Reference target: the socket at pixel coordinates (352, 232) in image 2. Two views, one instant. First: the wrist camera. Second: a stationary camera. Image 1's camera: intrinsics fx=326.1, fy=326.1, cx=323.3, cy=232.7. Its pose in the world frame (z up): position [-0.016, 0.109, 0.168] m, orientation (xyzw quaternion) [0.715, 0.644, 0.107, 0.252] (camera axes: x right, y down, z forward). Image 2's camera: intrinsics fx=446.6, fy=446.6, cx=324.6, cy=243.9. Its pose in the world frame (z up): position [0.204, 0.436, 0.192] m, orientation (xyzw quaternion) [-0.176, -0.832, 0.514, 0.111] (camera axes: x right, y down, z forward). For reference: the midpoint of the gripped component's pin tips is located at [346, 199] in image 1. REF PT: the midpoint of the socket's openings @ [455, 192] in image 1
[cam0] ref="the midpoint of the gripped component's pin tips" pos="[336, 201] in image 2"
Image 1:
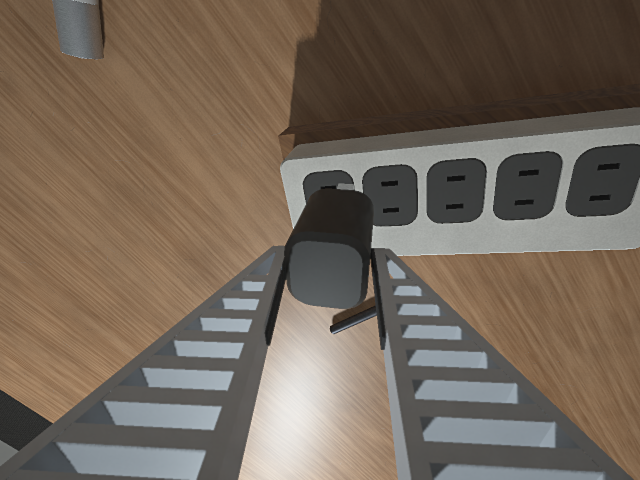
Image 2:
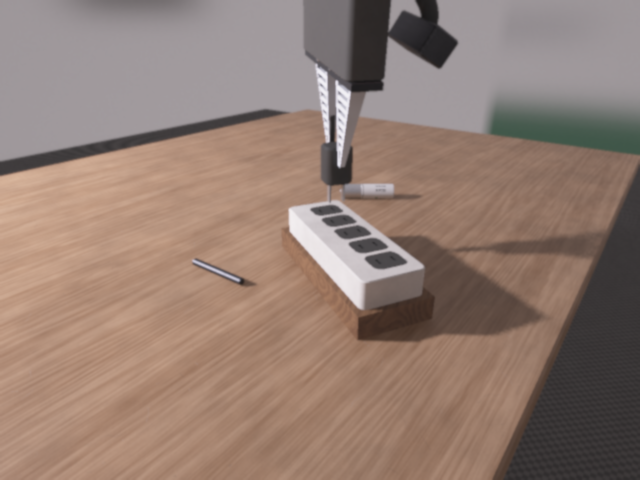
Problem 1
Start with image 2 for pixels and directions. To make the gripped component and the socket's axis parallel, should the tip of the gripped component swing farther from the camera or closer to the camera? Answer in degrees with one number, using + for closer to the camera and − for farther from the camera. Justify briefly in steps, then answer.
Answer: If it were straight, the gripped component would be seen about 69° from end-on
It's seen about 69° from end-on
Its tail end leans 69 - 69 = 0°
Answer: 0
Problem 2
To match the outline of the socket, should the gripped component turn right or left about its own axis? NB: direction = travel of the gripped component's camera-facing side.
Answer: Right
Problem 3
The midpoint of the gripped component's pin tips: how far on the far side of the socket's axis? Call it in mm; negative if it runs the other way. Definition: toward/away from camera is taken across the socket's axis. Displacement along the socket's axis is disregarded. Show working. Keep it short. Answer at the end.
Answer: Image 2: tip at [336, 201], socket at [352, 232]
Image 1: tip at [346, 199], socket at [455, 192]
Let g be the gap along the axis, d the offset away from image 2's camera, and s the offset to the right in image 2
s ≈ -15.4 mm
In image 2 it looks 27.8 mm out along the axis: 0.91 g + 0.42 d + 0.01 s = 27.8
In image 1 it looks -14.9 mm out along the axis: 0.43 g - 0.68 d - 0.59 s = -14.9
Solving: g = 11.2 mm, d = 42.3 mm
Answer: 42.3
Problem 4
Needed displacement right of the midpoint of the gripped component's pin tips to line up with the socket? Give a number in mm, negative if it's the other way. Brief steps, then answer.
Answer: Tip at [336, 201], socket at [352, 232]
Gap along the axis ≈ 11.3 mm
Pushed straight in, it lands at [335, 212]
Its miss has a component of 17.4 px left
Scale that way ≈ 1.13 px/mm
Offset = 17.4 / 1.13 = 15.4 mm
Answer: 15.4
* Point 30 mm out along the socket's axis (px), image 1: [470, 227]
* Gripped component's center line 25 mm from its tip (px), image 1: [338, 229]
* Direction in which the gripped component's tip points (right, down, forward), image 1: [0.17, -0.50, 0.85]
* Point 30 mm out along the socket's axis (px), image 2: [353, 198]
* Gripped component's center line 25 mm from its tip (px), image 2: [336, 174]
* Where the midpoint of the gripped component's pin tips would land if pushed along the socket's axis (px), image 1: [348, 189]
